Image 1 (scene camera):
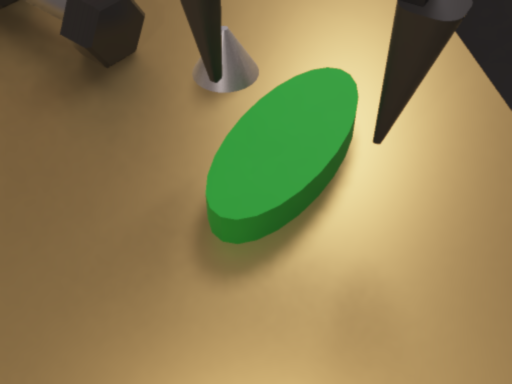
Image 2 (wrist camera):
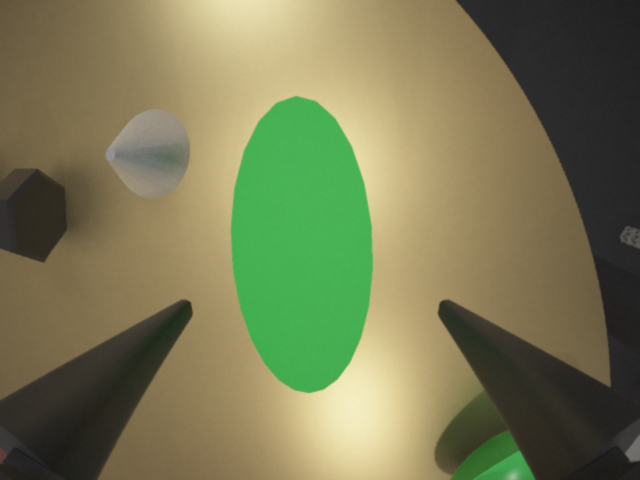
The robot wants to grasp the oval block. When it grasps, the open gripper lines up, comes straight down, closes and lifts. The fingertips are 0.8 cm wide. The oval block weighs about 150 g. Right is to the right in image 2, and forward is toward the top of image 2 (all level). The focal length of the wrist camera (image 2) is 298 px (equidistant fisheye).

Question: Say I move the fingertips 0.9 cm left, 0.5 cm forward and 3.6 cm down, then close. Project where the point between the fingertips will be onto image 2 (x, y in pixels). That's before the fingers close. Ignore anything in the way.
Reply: (296, 266)

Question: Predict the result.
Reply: It's held firmly, and lifts cleanly.

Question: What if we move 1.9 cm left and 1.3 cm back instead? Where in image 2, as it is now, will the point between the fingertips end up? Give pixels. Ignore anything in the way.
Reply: (267, 339)

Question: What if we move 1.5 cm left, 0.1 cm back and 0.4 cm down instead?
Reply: (276, 310)

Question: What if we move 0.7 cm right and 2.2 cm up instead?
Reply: (338, 344)

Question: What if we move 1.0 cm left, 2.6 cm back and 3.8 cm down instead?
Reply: (296, 320)
